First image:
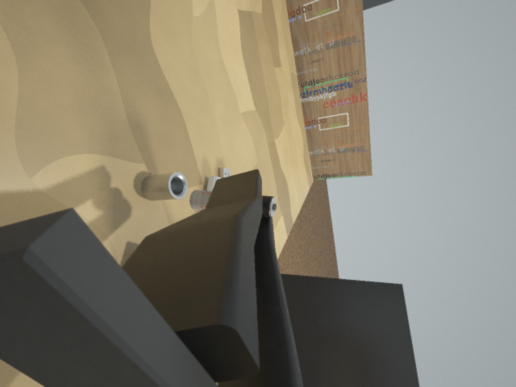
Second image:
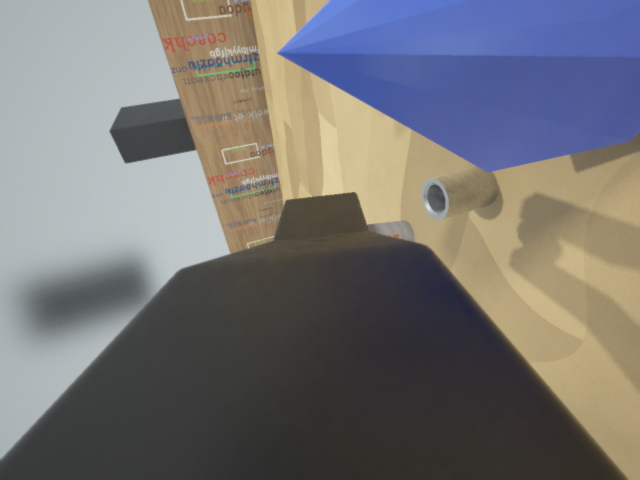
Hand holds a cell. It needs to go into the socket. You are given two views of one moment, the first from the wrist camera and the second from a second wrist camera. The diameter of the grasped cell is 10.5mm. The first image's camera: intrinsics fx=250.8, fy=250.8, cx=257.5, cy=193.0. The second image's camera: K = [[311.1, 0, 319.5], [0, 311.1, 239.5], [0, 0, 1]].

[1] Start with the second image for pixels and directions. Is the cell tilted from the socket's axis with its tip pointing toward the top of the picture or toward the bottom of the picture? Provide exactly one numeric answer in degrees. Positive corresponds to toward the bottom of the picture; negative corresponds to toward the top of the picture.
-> 8.4

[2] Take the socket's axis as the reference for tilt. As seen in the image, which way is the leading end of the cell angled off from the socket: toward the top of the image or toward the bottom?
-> bottom

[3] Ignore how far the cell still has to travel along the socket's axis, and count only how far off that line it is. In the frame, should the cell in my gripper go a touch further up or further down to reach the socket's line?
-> up

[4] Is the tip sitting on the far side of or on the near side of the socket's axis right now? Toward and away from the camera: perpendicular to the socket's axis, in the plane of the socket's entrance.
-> near side
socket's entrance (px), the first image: [178, 185]
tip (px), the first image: [194, 199]
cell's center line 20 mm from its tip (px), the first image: [228, 202]
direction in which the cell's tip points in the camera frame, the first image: [-0.94, -0.08, 0.32]
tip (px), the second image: [406, 235]
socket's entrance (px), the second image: [434, 199]
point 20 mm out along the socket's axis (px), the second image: [390, 211]
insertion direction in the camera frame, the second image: [0.94, -0.26, 0.23]
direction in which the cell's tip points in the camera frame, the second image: [0.95, -0.11, 0.30]
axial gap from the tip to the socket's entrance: 24 mm
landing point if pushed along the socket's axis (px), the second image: [465, 217]
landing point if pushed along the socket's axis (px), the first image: [160, 201]
